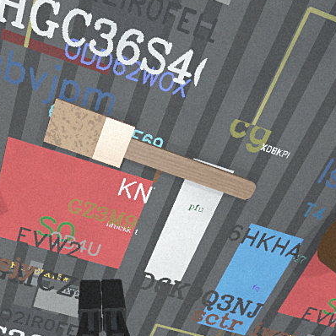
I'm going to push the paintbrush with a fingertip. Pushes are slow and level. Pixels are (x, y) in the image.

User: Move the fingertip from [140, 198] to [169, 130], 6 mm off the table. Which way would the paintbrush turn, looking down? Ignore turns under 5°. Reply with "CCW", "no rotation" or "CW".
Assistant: CCW
